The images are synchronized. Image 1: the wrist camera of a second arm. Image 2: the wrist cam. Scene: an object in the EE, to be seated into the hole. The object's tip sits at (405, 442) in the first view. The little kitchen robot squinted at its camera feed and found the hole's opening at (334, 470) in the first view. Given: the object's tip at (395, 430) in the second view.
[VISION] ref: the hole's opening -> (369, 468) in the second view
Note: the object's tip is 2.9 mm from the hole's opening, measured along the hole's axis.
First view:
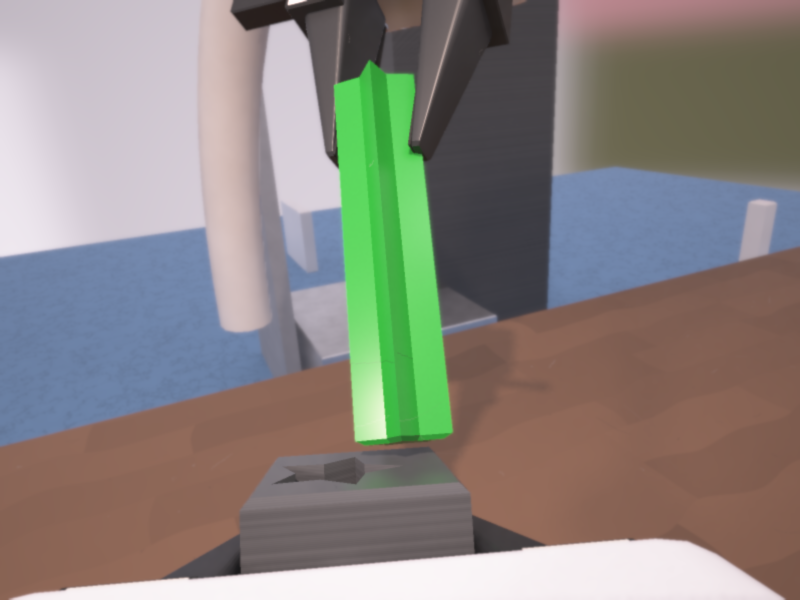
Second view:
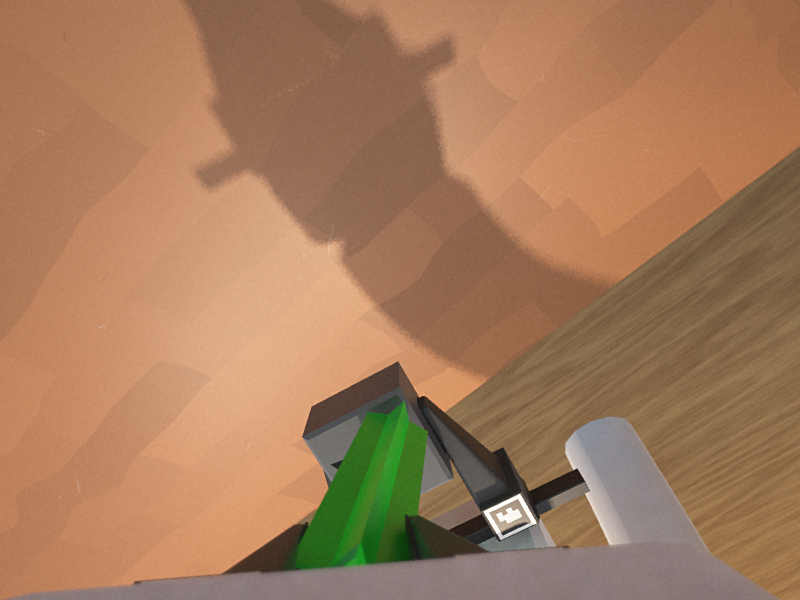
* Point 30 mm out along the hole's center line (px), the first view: (327, 321)
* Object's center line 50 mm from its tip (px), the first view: (387, 235)
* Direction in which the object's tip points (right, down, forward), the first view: [0.08, 0.95, -0.29]
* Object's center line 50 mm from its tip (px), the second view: (375, 493)
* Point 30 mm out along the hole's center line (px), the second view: (366, 523)
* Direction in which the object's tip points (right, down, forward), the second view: [0.10, -0.08, 0.99]
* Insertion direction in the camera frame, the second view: [-0.01, -0.24, 0.97]
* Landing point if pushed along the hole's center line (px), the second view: (395, 426)
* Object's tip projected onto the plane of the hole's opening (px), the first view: (406, 456)
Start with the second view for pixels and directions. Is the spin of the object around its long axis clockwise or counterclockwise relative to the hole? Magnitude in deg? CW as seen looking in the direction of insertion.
Clockwise, 27°
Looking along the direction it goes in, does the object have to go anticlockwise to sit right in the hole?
Yes
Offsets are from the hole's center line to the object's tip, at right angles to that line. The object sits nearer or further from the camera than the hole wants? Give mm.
Nearer, 16.6 mm.
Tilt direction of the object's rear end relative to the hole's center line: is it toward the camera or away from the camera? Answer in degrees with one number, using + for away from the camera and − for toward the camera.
-10
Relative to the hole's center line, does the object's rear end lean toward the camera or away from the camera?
Toward
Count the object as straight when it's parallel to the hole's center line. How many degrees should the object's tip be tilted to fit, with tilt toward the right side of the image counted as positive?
-6°
